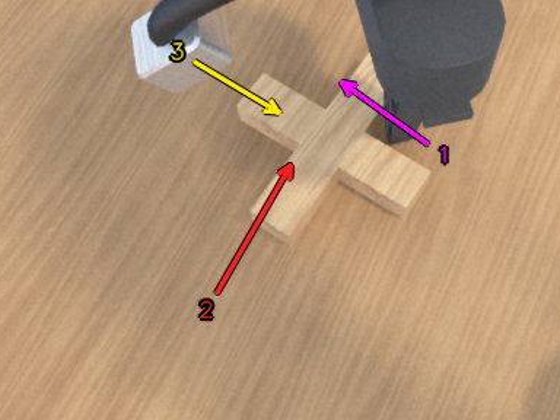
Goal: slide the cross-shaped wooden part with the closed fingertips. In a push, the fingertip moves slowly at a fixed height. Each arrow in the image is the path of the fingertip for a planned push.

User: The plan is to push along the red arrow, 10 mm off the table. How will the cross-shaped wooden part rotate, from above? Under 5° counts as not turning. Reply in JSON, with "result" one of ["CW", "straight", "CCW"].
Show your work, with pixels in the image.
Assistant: The push goes from (217, 292) to (290, 165).
In the image, it goes mostly up.
The center of mass is at (332, 144).
The push's line passes left of the center of mass.
Pushing up, left of the center of mass, turns it clockwise.
Answer: {"result": "CW"}
